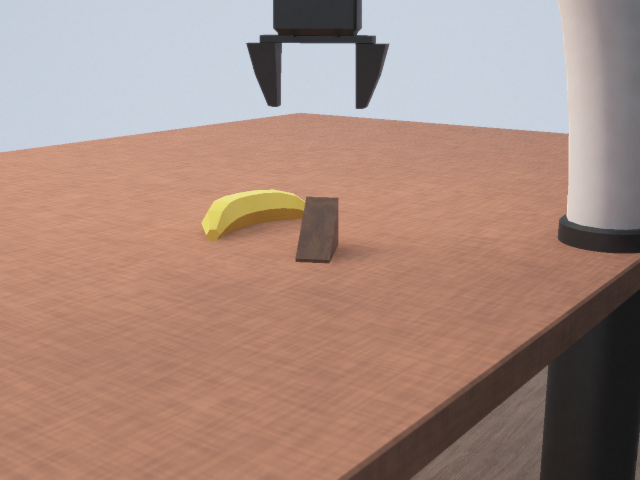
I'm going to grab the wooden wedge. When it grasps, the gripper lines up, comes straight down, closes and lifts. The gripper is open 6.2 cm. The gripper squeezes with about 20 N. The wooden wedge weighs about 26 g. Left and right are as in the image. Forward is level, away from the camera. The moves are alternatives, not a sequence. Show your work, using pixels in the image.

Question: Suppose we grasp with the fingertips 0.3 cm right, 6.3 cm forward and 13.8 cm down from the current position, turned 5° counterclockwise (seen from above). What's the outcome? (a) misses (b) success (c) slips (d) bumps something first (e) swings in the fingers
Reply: Open fingertips: (286, 255) and (355, 257)
Their height above the table: -0.6 cm
Way in: a finger hits the table at (354, 253).
Answer: d

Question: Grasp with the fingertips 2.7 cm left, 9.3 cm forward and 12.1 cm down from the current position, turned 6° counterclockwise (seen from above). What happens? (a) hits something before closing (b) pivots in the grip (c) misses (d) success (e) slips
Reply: Open fingertips: (255, 229) and (321, 231)
Their height above the table: 1.1 cm
Way in: a finger hits the wooden wedge at (321, 197).
Answer: a
